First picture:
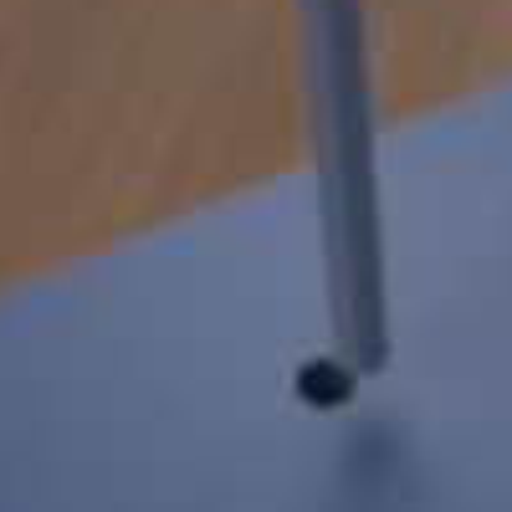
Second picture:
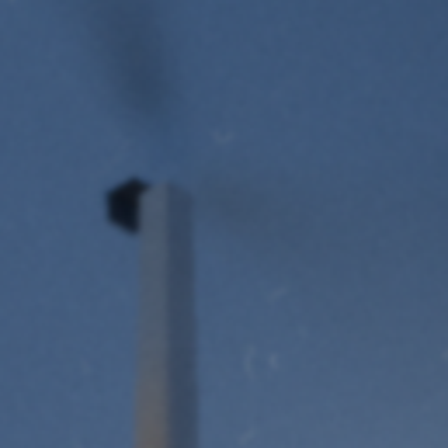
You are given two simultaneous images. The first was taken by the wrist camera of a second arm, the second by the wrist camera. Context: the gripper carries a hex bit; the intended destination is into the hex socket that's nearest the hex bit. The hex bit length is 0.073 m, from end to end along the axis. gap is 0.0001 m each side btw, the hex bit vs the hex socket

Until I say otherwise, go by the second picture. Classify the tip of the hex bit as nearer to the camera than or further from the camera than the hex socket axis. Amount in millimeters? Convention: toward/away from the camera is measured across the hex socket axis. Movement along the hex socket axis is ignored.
nearer, 1.8 mm
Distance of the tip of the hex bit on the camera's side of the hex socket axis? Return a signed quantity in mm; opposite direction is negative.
+1.8
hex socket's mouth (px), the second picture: (134, 206)
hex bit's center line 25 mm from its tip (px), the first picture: (336, 68)
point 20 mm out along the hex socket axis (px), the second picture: (130, 360)
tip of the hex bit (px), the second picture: (166, 206)
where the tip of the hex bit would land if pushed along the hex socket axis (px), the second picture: (166, 179)
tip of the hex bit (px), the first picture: (362, 356)
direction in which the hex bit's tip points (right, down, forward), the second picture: [0.00, -0.38, 0.92]
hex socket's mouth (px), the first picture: (325, 382)
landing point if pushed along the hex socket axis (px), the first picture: (366, 394)
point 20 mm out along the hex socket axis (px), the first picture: (300, 170)
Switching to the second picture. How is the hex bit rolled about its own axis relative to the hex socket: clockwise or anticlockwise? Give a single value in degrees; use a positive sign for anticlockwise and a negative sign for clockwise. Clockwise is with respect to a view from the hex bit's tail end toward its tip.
0
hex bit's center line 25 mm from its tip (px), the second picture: (166, 413)
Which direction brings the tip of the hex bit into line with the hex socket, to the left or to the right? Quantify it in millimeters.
left, 1.8 mm
